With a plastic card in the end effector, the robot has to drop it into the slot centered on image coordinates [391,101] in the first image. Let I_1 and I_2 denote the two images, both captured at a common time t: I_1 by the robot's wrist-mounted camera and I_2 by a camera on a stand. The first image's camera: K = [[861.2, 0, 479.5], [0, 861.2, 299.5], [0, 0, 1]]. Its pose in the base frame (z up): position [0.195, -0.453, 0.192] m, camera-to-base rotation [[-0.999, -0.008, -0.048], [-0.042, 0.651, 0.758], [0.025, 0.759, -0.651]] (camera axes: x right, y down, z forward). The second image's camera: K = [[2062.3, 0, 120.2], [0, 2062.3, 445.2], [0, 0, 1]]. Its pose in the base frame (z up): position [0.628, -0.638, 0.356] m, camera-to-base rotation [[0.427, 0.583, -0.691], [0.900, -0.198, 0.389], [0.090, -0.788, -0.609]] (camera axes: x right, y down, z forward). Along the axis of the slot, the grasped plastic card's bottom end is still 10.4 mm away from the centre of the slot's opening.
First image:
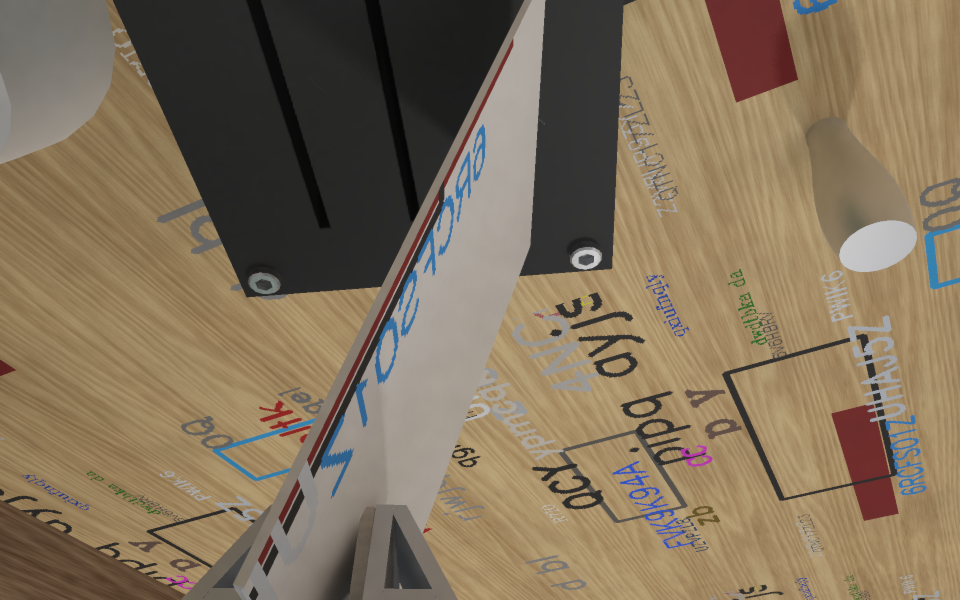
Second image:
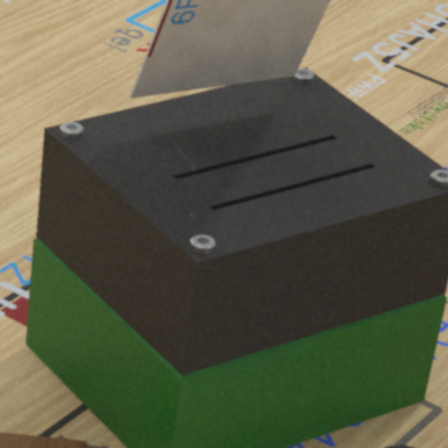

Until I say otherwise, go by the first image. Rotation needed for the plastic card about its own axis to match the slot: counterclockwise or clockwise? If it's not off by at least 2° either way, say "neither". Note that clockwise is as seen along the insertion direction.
Counterclockwise
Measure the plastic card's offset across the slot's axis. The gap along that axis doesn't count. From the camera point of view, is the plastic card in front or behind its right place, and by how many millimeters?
In front, 2 mm
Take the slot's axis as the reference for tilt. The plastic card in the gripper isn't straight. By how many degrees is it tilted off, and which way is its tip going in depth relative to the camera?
2°, tip toward the camera
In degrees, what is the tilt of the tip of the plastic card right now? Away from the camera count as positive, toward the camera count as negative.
-2°
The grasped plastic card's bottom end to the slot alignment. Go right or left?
Left
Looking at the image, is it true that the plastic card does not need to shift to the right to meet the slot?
Yes
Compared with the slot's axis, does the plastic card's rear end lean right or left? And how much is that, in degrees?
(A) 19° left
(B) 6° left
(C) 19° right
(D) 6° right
A
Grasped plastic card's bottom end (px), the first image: (534, 127)
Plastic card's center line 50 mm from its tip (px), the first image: (426, 387)
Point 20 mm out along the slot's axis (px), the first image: (386, 182)
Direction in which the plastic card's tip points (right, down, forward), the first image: [0.30, -0.75, 0.59]
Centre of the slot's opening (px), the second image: (257, 156)
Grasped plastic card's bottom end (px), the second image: (213, 86)
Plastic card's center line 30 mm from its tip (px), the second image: (247, 8)
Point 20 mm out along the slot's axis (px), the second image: (266, 91)
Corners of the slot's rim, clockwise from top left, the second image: (173, 175), (332, 135), (336, 138), (178, 178)
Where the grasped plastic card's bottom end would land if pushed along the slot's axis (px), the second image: (209, 119)
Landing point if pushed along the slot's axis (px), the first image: (530, 87)
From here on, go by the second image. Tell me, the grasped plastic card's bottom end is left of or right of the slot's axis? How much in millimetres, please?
Left, 15 mm
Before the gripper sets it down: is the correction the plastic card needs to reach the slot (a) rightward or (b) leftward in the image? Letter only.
a
